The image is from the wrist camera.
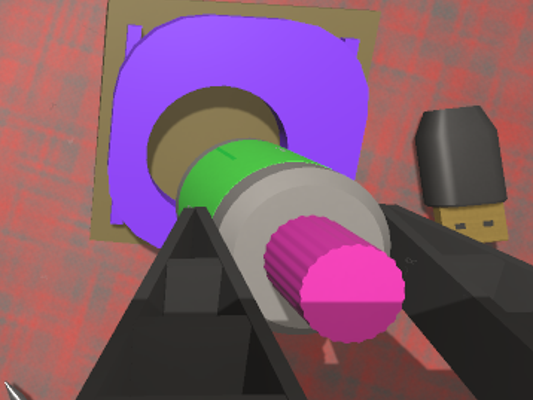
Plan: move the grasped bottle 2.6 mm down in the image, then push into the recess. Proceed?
Not yet. That move goes the wrong way. Tilt the grasped bottle's back end 4° left and 6° down in the image, pivoting on its leading end. Move the grasped bottle 2.6 mm up in the image. Then push it straight in.

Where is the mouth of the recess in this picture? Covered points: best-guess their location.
(216, 154)

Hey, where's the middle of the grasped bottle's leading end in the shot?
(239, 200)

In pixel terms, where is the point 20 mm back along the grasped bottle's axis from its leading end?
(280, 234)

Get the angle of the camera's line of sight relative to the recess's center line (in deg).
20

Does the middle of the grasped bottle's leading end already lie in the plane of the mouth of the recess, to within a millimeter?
No

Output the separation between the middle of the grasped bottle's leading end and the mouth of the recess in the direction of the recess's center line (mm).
21.8

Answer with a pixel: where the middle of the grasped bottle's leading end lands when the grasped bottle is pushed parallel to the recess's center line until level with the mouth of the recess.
(216, 165)

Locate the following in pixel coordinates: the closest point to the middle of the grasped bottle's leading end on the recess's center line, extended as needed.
(239, 187)

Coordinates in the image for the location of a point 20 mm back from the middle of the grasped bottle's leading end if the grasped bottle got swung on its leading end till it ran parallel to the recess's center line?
(269, 247)
